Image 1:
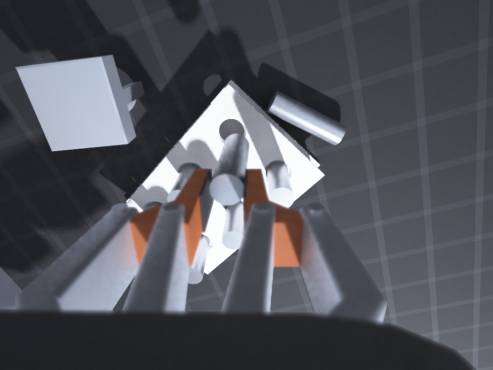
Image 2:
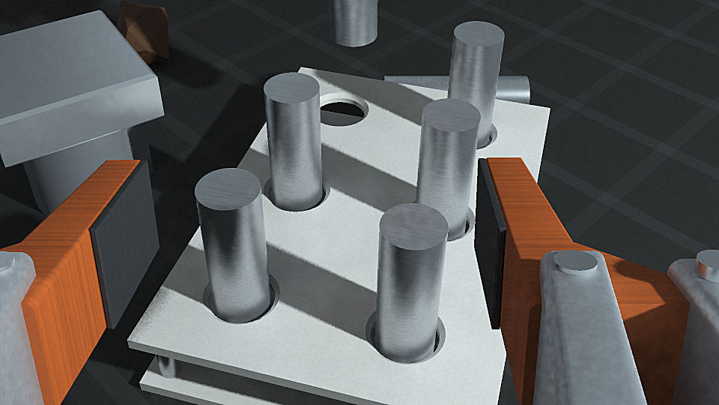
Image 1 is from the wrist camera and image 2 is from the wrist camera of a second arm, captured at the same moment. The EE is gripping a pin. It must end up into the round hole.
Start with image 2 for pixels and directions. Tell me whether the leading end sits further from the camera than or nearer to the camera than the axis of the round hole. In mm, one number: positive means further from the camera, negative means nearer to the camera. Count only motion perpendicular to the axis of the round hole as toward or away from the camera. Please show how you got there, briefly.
Image 2: leading end at [353, 34], round hole at [339, 109]
Image 1: leading end at [236, 146], round hole at [231, 131]
Let g be the gap along the axis, d the offset away from image 2's camera, and s the offset to the right in image 2
s ≈ 4.2 mm
In image 2 it looks 21.5 mm out along the axis: 0.82 g + 0.57 d - 0.01 s = 21.5
In image 1 it looks 6.6 mm out along the axis: 0.31 g - 0.93 d + 0.19 s = 6.6
Solving: g = 24.8 mm, d = 2.0 mm
Answer: +2.0
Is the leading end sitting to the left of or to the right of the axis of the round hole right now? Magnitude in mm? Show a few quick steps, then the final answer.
Leading end at [353, 34], round hole at [339, 109]
Gap along the axis ≈ 24.7 mm
Pushed straight in, it lands at [353, 105]
Its miss has a component of 13.6 px to the right
Scale that way ≈ 3.22 px/mm
Offset = 13.6 / 3.22 = 4.2 mm
Answer: Right, 4.2 mm
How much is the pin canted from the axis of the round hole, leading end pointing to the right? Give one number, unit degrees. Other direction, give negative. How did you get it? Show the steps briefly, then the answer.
Leading end at [353, 34]
10 mm back along its center line: [353, 3]
If it were straight, that would be at [354, 2]
The difference has a component of 0.6 px to the left
At about 3.54 px/mm, that's 0.6 / 3.54 = 0.2 mm
Its rear end leans asin(0.2 / 10) = 1° that way, so its leading end points to the right
Answer: +1
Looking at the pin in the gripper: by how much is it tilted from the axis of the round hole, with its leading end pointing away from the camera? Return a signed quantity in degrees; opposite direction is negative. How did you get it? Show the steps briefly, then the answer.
If it were straight, the pin would be seen about 61° from end-on
It's seen about 60° from end-on
Its rear end leans 61 - 60 = 1° nearer to the camera, so its leading end points further from the camera
Answer: +1
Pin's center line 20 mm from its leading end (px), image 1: [233, 160]
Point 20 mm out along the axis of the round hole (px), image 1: [228, 143]
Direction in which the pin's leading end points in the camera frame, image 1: [0.05, -0.46, 0.88]
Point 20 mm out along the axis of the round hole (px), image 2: [339, 52]
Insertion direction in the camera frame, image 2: [-0.01, 0.75, 0.66]
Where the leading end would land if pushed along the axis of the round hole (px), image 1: [239, 131]
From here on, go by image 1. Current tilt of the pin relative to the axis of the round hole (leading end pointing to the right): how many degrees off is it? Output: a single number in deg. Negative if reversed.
+1
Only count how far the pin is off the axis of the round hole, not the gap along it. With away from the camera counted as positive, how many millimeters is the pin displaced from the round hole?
-1.0 mm
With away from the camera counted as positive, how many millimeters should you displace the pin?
1.0 mm
